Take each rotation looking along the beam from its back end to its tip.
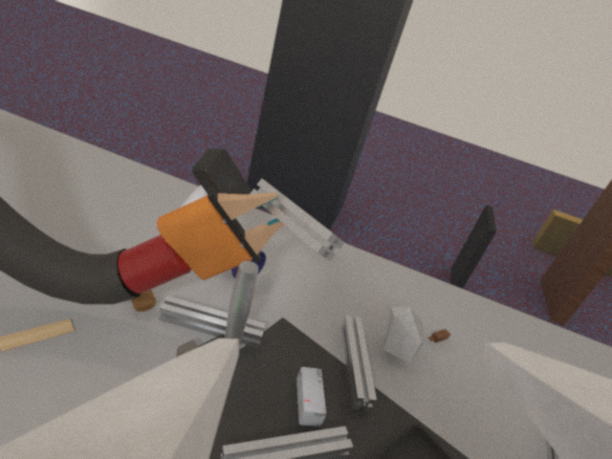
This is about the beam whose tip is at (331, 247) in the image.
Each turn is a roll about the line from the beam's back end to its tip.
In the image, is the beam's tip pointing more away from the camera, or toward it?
Toward
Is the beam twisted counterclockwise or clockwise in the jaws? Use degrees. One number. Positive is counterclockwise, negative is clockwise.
-17.9
